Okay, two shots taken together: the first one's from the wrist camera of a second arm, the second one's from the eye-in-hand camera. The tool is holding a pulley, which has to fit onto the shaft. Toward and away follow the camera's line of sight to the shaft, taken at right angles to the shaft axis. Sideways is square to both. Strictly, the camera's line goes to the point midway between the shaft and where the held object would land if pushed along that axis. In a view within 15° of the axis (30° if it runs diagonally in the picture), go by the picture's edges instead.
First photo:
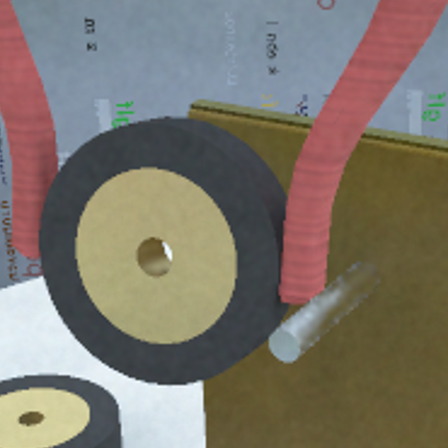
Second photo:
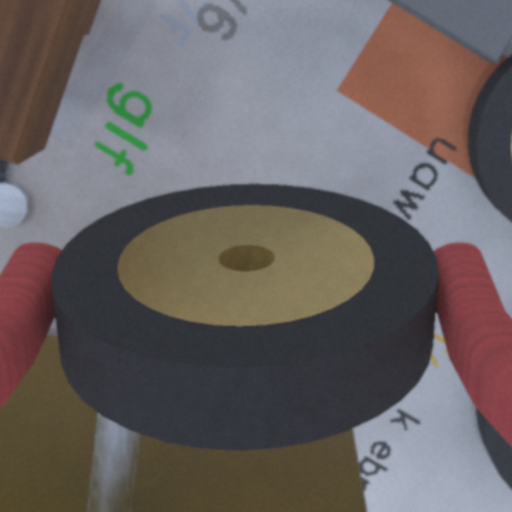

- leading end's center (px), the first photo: (181, 245)
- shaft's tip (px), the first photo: (284, 345)
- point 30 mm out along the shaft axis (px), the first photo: (205, 413)
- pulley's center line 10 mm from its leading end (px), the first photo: (159, 255)
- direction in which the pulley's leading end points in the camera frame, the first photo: [0.38, -0.25, 0.89]
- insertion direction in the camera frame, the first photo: [0.52, -0.42, 0.75]
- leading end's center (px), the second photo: (248, 333)
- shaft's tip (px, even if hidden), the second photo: (131, 313)
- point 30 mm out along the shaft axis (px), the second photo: (152, 134)
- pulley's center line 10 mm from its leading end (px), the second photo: (246, 270)
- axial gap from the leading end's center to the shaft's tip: 7 mm
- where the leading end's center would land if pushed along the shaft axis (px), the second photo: (241, 380)
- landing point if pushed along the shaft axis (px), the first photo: (200, 232)
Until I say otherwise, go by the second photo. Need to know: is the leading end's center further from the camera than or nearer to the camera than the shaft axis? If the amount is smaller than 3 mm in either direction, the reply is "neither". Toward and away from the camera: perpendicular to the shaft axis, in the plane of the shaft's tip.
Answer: nearer
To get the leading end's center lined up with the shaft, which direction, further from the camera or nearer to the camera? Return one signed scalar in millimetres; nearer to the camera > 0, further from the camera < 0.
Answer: -23
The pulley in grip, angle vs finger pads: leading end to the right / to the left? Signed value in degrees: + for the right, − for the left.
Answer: 0
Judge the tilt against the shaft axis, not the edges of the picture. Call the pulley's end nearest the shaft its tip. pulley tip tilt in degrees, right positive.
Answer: 9
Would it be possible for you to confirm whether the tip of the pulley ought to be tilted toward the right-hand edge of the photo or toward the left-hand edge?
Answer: It ought to be tilted toward the left-hand edge.
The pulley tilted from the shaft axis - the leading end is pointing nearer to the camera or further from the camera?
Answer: further
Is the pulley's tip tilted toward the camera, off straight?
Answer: No.
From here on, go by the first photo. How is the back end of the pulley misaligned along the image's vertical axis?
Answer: Tilted up
